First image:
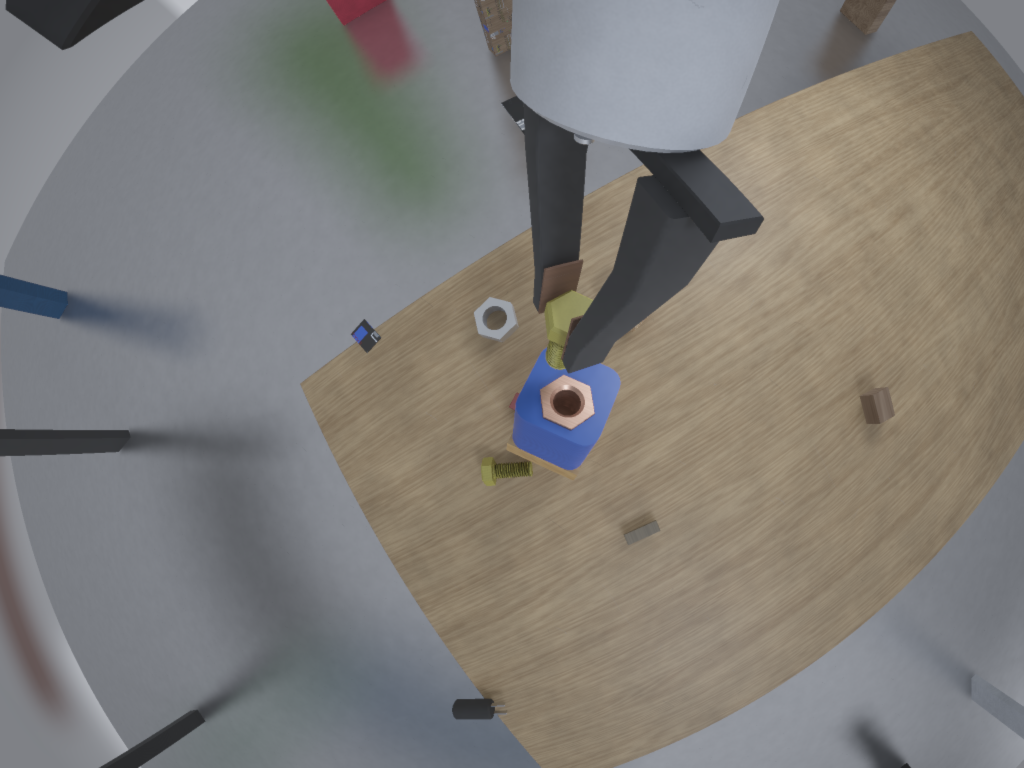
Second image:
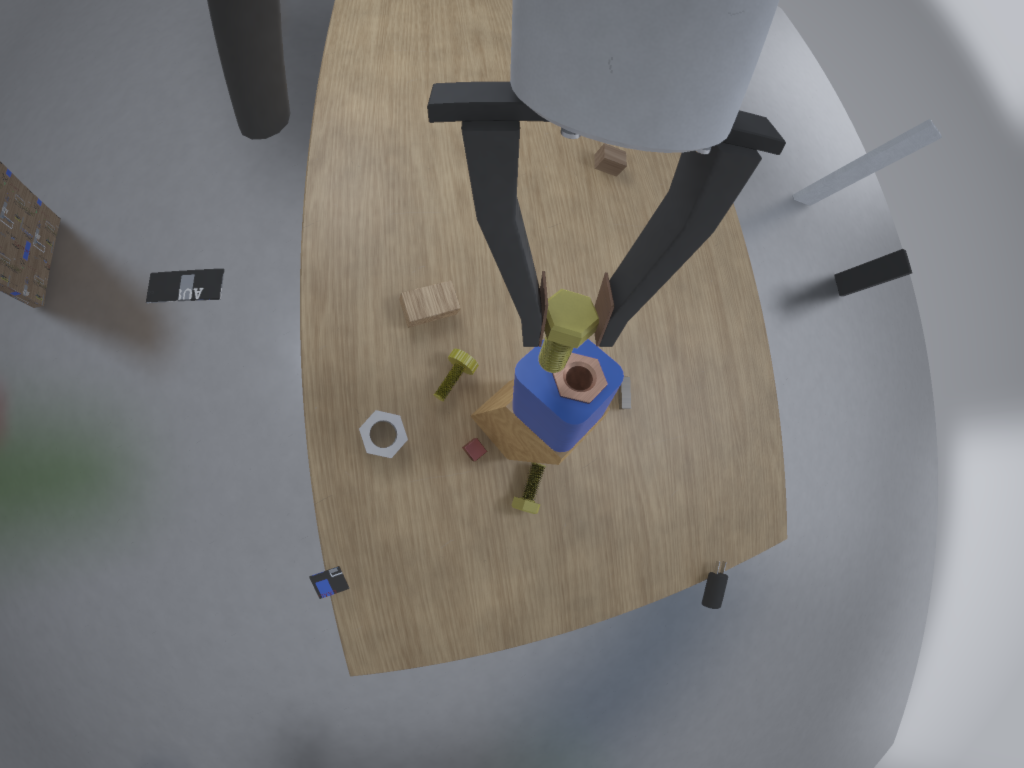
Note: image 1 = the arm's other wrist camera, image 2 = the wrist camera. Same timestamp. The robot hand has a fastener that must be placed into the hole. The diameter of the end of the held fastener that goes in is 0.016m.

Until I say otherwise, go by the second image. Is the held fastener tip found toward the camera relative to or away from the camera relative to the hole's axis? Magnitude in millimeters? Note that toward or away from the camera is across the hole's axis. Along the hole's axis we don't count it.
toward, 6.5 mm
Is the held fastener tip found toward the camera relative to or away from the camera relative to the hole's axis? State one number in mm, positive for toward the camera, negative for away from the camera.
6.5
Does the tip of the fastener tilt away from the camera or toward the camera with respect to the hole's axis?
toward
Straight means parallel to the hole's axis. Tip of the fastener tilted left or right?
Left
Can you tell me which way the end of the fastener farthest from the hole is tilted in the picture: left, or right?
Right
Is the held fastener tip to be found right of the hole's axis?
no
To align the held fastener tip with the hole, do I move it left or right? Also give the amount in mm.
right, 18.1 mm
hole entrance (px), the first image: (567, 401)
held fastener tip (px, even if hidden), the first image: (558, 357)
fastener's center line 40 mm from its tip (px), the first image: (572, 322)
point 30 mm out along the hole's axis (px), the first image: (575, 377)
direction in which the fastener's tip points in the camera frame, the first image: [-0.06, 0.37, 0.93]
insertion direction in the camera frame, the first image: [-0.02, 0.45, 0.90]
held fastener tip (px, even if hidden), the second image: (551, 361)
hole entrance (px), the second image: (579, 376)
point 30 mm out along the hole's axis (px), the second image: (589, 351)
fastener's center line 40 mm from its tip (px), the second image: (568, 320)
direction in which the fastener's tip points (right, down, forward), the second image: [-0.11, 0.45, 0.89]
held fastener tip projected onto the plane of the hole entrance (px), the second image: (548, 376)
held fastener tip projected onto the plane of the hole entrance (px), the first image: (554, 373)
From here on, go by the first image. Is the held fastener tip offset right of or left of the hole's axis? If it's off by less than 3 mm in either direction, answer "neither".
left
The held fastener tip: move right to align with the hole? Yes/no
yes
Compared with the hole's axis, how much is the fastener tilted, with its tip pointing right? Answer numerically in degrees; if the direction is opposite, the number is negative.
-3
